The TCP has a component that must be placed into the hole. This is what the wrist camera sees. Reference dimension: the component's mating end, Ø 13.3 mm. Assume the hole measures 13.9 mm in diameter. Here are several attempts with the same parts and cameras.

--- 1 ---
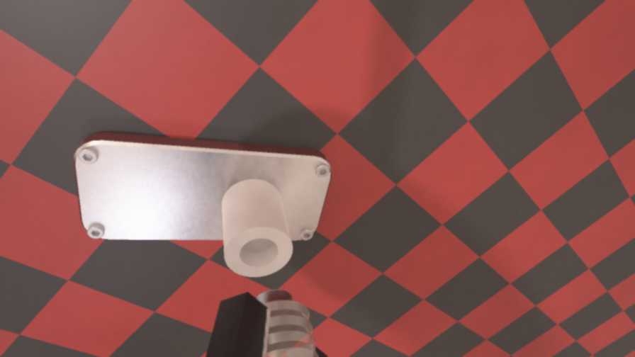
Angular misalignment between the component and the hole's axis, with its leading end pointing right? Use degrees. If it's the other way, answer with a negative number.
+1

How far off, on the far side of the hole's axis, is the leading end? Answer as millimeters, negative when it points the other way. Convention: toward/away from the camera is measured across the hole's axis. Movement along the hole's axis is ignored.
+5.3

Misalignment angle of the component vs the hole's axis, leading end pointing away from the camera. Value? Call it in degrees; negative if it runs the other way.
-6

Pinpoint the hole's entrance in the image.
(259, 252)

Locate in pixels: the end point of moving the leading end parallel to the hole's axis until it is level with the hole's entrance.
(266, 262)

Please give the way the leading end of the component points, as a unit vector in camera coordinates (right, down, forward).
[-0.21, -0.63, 0.74]

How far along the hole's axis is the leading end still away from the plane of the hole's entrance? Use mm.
17.8 mm

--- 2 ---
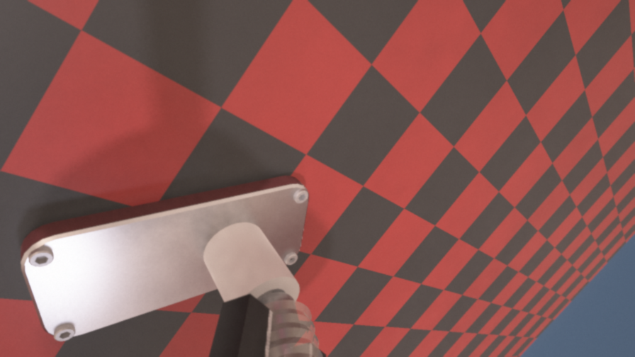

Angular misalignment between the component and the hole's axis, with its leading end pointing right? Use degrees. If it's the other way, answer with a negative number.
+16

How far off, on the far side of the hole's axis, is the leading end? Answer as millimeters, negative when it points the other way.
-0.5

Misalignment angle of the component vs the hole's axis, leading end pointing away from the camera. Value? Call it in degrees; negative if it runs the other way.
+9

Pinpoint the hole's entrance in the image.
(268, 304)

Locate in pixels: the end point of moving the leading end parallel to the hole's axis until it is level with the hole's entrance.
(272, 300)

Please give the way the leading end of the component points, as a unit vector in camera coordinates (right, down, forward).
[-0.23, -0.54, 0.81]

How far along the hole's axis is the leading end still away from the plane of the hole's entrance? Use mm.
2.2 mm

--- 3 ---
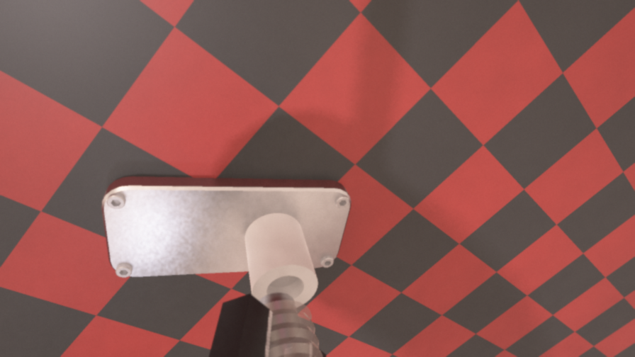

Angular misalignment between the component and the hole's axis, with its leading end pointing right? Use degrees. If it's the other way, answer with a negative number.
0

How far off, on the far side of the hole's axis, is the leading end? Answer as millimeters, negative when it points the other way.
-5.8

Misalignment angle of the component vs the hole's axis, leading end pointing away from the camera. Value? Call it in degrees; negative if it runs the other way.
0

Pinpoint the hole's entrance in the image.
(285, 289)

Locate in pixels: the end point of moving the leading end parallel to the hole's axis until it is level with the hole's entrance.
(270, 281)

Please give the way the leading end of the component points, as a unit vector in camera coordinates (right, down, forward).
[-0.23, -0.54, 0.81]

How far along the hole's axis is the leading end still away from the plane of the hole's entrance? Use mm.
10.5 mm

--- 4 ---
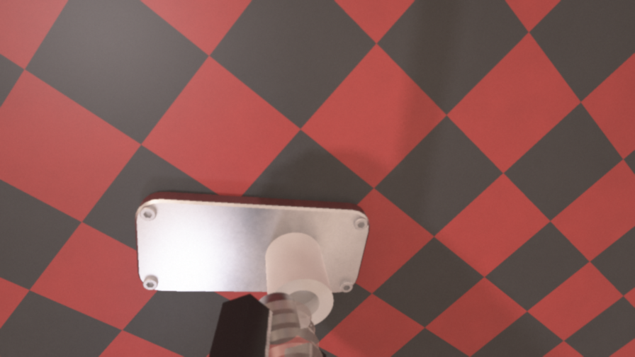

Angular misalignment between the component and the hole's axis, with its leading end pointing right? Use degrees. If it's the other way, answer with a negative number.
-5

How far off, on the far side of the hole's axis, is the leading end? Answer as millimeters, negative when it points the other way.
-11.2

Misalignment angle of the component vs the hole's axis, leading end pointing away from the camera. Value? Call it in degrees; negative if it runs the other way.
-8

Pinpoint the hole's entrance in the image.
(301, 304)

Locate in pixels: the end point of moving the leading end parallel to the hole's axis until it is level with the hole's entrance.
(273, 285)

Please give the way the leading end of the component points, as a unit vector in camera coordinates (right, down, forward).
[-0.23, -0.54, 0.81]

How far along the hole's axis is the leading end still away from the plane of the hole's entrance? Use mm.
9.9 mm

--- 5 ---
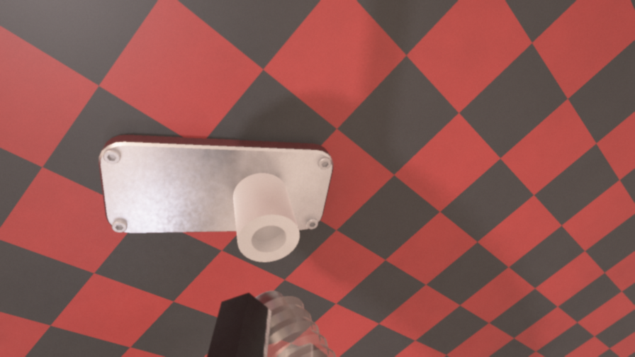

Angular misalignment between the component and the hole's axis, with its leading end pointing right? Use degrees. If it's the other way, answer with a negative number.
-16

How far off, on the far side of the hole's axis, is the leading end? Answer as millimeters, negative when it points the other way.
+0.6

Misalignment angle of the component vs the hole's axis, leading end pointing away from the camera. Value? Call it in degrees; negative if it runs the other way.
-3

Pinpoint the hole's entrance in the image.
(269, 239)

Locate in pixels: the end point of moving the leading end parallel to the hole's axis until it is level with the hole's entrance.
(254, 243)

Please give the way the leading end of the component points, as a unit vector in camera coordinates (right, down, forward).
[-0.50, -0.52, 0.70]

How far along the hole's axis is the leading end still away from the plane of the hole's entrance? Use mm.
30.4 mm

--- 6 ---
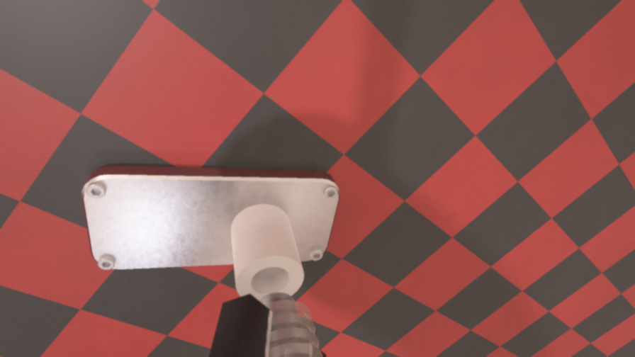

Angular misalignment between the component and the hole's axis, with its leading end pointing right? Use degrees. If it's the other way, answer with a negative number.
0

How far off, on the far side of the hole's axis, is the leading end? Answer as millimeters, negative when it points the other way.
0.0

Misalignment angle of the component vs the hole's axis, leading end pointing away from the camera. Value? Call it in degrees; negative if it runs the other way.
0

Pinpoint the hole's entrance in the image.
(270, 281)

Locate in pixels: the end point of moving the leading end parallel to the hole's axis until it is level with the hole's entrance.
(270, 281)

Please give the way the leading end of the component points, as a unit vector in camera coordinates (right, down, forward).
[-0.23, -0.54, 0.81]

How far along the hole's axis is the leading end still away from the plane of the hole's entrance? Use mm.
10.8 mm

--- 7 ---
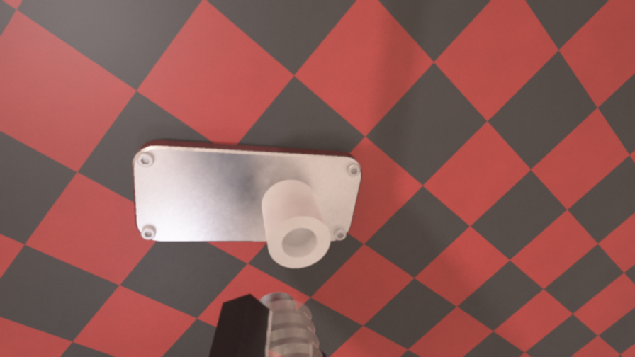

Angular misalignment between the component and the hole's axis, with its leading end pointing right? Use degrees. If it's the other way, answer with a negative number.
-1

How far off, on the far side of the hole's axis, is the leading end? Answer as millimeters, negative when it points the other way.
+4.7

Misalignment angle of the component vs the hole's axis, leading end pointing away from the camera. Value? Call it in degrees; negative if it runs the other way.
-6

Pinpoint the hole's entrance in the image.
(299, 243)

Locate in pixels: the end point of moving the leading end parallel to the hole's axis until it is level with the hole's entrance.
(268, 260)

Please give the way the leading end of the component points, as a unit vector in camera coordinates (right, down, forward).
[-0.23, -0.54, 0.81]

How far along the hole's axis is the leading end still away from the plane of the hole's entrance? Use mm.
23.8 mm

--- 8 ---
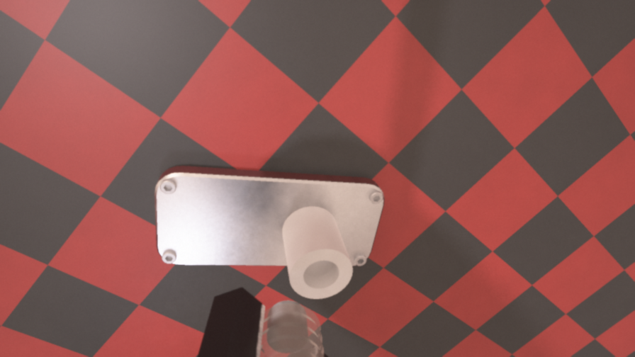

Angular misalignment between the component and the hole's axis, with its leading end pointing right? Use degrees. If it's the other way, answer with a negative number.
+4

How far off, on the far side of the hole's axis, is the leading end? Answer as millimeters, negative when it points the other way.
+0.8

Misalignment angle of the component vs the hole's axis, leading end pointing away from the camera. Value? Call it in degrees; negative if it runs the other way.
+7

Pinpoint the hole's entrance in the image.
(321, 274)

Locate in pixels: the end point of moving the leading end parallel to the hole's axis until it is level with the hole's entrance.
(283, 284)

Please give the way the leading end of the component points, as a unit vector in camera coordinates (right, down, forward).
[-0.09, -0.37, 0.93]

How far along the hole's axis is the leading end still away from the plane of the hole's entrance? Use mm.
15.1 mm
